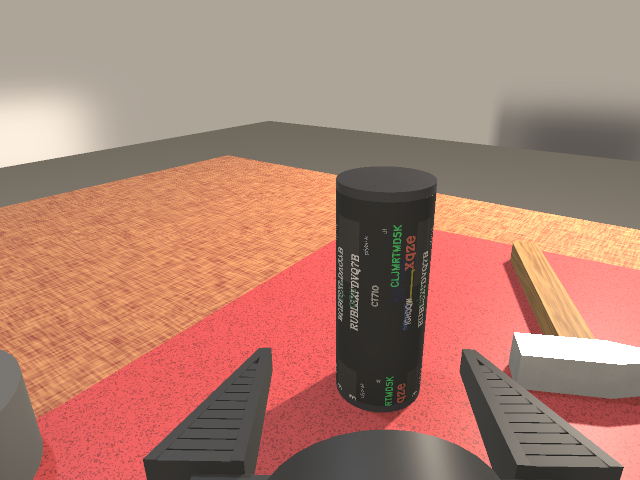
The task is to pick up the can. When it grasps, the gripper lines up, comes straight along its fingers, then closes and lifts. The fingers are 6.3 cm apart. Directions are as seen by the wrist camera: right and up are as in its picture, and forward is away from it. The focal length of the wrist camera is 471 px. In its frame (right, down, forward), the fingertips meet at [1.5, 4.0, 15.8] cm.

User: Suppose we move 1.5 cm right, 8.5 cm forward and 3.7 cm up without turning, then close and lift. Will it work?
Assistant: No.

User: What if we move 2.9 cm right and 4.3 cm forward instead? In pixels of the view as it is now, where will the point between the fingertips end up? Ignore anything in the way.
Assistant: [424, 334]

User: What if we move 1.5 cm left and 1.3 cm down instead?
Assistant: [321, 397]

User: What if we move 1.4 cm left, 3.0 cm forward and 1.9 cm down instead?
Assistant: [322, 388]

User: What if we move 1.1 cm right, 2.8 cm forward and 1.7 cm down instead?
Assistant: [386, 386]

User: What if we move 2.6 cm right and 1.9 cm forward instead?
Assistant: [430, 347]

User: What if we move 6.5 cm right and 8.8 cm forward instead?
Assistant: [474, 317]
